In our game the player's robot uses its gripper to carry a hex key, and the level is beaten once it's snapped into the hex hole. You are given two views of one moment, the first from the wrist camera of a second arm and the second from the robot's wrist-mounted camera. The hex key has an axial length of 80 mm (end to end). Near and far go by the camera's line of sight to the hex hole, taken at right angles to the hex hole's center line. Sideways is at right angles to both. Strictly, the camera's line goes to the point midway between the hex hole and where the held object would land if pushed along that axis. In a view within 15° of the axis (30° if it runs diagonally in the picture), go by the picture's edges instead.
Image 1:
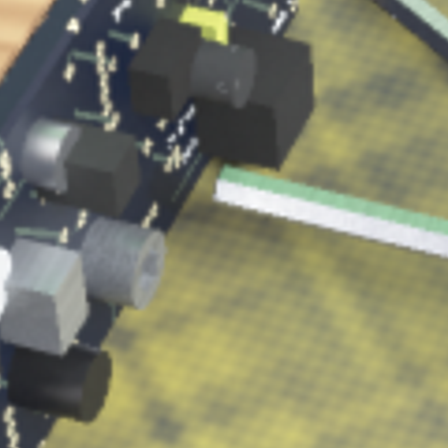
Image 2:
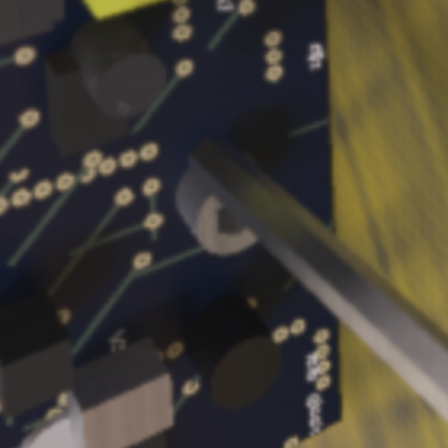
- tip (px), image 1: [218, 185]
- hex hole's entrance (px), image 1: [149, 270]
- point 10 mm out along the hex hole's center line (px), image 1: [246, 294]
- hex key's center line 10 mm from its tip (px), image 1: [318, 209]
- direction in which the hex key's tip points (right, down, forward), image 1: [-0.96, -0.24, 0.15]
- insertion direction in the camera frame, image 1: [-0.94, -0.24, 0.25]
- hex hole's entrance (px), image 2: [238, 214]
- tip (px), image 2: [207, 156]
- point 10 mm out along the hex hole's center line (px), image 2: [278, 270]
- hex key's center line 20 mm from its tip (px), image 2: [311, 251]
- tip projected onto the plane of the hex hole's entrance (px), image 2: [194, 138]
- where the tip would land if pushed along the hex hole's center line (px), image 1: [185, 176]
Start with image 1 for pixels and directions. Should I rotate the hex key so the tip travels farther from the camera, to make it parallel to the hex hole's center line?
yes
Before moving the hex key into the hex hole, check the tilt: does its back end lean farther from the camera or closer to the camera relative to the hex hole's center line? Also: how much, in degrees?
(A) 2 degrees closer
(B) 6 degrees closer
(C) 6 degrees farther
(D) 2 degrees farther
C
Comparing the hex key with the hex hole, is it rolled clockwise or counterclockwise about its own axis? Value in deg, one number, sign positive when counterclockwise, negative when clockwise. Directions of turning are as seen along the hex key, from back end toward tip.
0
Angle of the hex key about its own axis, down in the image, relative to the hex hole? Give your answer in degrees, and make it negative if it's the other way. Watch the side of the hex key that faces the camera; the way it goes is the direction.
0
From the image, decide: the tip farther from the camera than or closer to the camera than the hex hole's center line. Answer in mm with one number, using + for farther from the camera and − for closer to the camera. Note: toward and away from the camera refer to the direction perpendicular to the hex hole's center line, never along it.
3.8
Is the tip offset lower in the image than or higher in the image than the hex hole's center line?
higher
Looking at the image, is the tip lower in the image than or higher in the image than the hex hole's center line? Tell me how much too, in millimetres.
9.4 mm higher
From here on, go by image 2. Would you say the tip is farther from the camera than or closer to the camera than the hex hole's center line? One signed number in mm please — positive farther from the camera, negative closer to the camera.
-10.2
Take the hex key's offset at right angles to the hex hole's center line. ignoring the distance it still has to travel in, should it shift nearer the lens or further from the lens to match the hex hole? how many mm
further from the lens, 10.2 mm
